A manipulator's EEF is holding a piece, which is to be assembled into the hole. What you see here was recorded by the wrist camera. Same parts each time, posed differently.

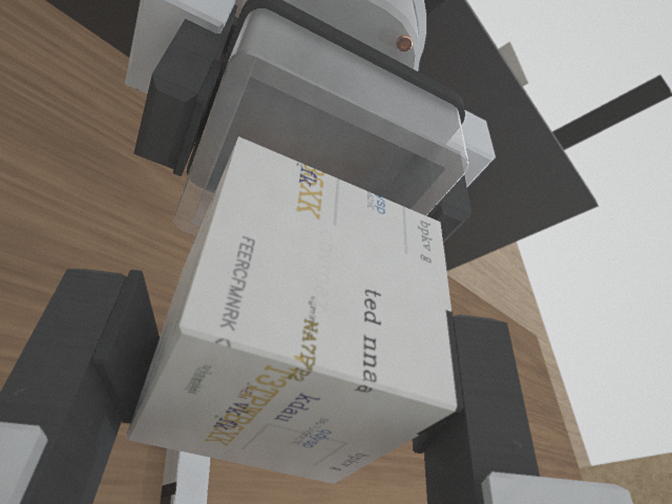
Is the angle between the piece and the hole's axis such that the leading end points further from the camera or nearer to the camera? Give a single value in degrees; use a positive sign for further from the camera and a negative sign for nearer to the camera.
0

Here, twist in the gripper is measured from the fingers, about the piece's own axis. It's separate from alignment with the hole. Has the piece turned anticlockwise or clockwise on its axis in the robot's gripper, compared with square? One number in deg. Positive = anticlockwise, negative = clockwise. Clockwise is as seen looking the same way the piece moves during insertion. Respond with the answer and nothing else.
-19

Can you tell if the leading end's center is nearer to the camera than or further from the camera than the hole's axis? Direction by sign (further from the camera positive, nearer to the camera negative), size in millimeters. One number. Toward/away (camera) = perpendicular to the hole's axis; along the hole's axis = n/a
1

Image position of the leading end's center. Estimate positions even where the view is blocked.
(301, 246)

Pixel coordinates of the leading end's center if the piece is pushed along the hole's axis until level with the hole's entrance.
(307, 199)

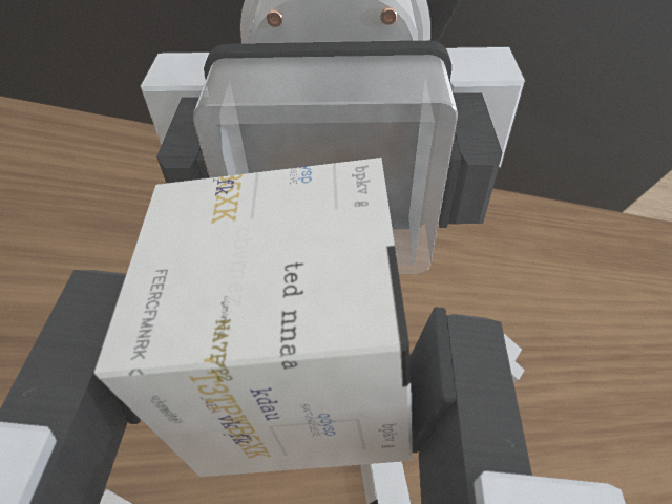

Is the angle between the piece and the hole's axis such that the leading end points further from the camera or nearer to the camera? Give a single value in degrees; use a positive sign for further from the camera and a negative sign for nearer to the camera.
0

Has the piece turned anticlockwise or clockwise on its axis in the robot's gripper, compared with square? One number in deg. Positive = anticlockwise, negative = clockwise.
15

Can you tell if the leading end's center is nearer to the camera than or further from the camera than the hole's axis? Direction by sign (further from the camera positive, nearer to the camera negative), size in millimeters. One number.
-1

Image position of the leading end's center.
(289, 245)

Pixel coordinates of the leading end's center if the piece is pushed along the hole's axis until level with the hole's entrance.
(294, 197)

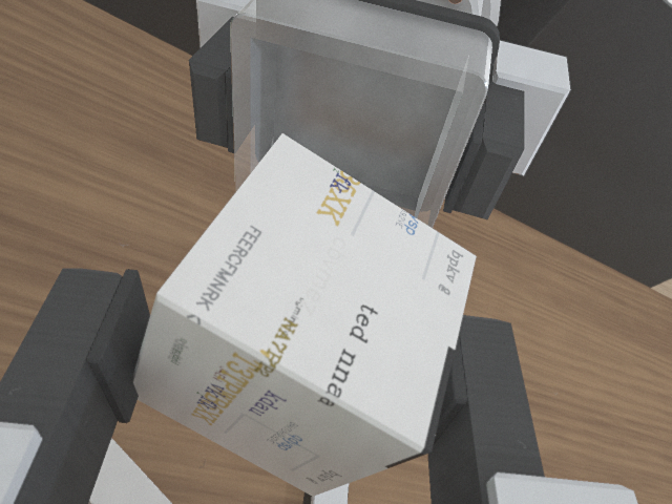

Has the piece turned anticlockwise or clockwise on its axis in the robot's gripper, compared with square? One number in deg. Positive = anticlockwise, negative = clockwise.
-18

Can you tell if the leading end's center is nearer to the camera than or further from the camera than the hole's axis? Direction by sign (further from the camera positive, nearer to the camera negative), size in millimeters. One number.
6

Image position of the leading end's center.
(335, 253)

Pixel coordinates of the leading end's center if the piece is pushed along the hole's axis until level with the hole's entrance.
(361, 182)

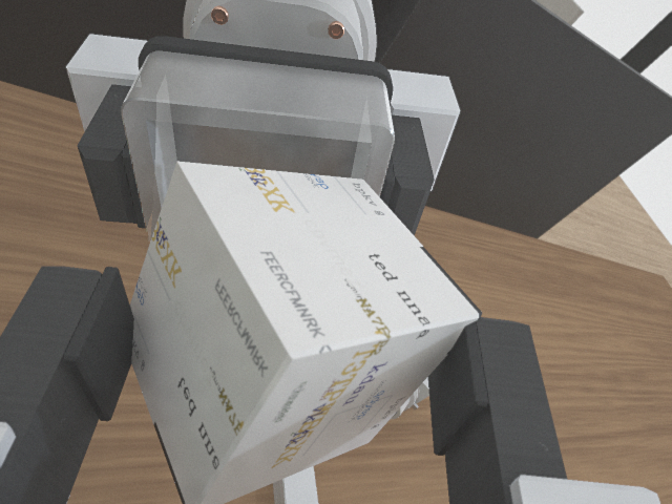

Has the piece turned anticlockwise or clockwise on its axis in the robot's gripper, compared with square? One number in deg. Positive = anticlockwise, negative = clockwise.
-22

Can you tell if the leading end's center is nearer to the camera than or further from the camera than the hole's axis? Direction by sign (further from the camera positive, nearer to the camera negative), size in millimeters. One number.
-2

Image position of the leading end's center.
(244, 251)

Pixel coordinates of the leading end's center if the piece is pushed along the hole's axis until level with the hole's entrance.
(251, 204)

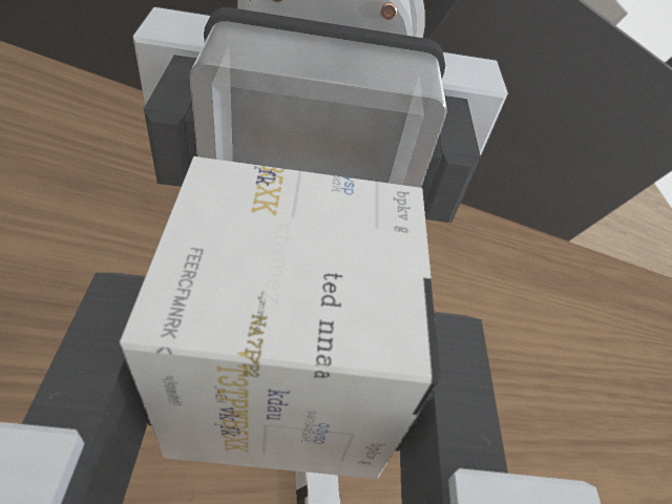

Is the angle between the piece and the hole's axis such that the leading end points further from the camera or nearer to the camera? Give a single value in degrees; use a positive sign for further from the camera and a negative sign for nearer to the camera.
0

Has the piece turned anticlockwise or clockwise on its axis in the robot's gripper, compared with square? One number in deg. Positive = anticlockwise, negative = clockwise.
0

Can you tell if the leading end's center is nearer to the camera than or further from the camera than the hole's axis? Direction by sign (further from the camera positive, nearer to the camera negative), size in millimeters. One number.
0

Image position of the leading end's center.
(300, 246)

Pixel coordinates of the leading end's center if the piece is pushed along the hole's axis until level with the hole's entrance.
(309, 181)
